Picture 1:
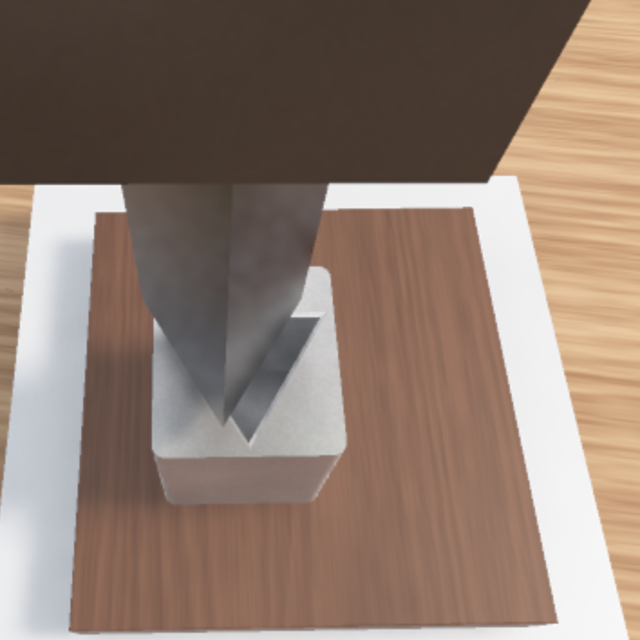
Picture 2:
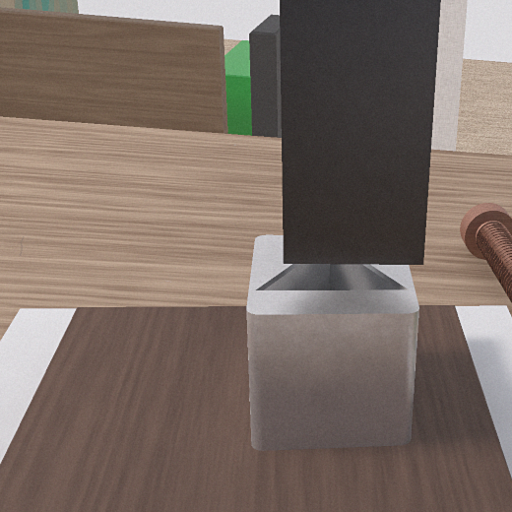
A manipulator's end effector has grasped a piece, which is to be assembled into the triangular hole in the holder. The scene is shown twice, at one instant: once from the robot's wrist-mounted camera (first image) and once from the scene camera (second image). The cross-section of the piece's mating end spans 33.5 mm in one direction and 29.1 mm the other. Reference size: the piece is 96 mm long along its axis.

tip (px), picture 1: (222, 339)
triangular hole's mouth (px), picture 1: (245, 356)
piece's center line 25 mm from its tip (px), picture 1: (224, 265)
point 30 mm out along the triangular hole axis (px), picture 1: (254, 272)
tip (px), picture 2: (353, 247)
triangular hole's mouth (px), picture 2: (332, 271)
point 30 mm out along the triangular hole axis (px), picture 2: (333, 157)
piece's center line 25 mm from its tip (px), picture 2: (355, 152)
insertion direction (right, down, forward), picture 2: [-0.09, 0.89, 0.44]
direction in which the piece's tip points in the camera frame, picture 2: [-0.09, 0.89, 0.44]
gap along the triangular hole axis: 6.7 mm
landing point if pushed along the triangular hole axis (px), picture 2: (352, 271)
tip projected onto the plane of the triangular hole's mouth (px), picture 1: (221, 355)

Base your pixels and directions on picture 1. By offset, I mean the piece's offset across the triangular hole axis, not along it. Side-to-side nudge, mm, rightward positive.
5.1 mm

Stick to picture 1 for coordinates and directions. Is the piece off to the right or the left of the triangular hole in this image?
The left

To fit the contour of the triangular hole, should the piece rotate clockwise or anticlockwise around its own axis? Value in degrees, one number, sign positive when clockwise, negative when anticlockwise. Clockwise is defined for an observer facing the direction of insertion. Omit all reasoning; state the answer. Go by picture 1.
-1

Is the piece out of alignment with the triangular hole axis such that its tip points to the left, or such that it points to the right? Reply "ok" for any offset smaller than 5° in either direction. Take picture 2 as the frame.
ok
